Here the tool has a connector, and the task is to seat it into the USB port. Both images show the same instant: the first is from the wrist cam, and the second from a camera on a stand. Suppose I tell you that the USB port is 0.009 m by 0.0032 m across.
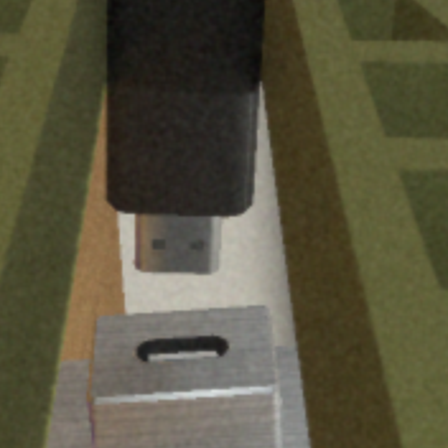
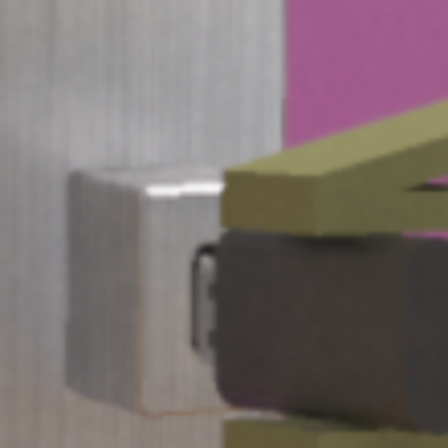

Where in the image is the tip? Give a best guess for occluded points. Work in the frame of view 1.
(177, 268)

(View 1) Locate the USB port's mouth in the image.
(182, 349)

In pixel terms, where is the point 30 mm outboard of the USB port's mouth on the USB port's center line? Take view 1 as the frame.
(159, 71)

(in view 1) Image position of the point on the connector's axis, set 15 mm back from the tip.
(181, 125)

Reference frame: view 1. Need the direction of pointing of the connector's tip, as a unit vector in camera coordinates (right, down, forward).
[-0.04, 0.95, 0.31]

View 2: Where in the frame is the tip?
(211, 313)

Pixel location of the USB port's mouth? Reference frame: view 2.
(209, 300)

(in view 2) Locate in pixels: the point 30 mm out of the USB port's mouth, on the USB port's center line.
(378, 350)

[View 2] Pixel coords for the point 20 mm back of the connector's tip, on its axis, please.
(301, 322)

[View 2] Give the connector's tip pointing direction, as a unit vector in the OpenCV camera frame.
[-0.35, 0.11, 0.93]

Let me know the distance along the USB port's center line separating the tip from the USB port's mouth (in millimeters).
7.2

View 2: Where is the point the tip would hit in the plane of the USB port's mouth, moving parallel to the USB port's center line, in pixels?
(173, 302)

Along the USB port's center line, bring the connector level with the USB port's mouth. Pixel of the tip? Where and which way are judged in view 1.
(181, 327)

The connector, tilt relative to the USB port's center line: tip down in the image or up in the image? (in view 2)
Down

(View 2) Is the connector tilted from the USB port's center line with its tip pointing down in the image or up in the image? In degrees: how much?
4° down

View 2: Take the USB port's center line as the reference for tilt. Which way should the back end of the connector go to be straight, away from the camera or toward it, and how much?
Away from the camera, 7 degrees.

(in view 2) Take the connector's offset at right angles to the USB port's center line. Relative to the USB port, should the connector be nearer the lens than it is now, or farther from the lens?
Farther

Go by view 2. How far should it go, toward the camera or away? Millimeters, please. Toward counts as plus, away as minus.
-3.0 mm

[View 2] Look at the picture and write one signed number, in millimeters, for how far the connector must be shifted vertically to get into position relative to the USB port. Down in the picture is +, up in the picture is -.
-1.0 mm

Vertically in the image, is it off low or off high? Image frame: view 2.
Low
